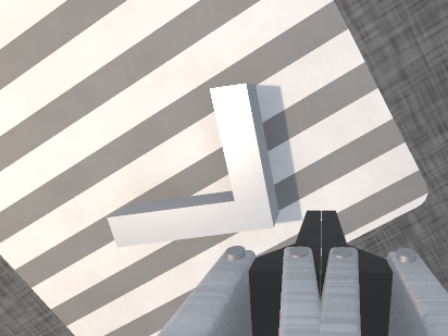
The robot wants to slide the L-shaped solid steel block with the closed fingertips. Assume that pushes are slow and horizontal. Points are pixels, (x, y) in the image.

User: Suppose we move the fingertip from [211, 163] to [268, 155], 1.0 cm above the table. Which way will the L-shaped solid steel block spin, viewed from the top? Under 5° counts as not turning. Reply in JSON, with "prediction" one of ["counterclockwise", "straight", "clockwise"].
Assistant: {"prediction": "clockwise"}
